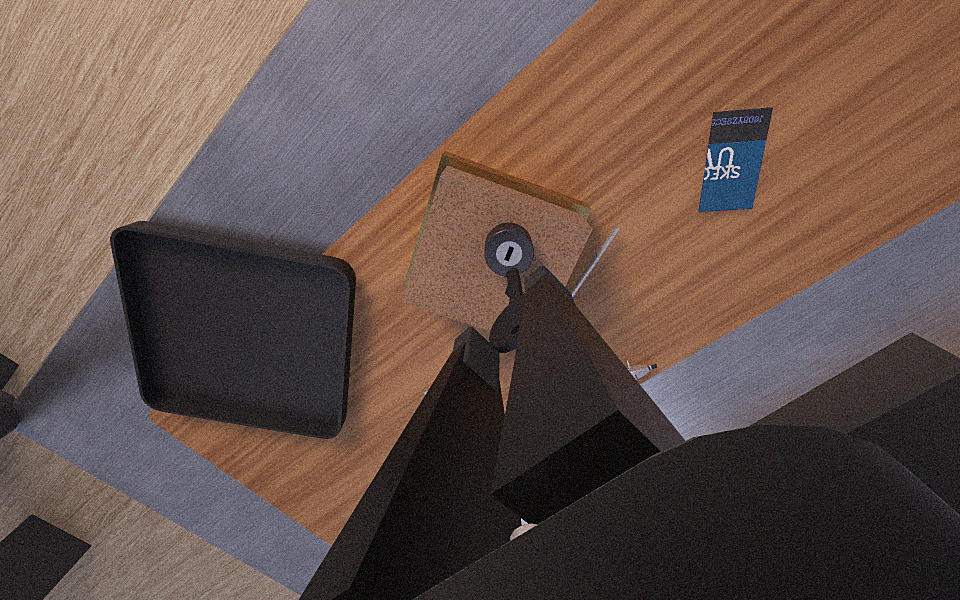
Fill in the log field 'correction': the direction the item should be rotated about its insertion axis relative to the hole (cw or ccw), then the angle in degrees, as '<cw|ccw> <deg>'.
ccw 26

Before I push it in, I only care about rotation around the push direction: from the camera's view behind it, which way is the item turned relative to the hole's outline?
Clockwise

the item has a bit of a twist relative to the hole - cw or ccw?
cw

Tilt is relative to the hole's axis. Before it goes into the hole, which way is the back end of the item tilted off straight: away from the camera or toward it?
The back end is tilted 3° away from the camera.

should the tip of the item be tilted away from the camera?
yes
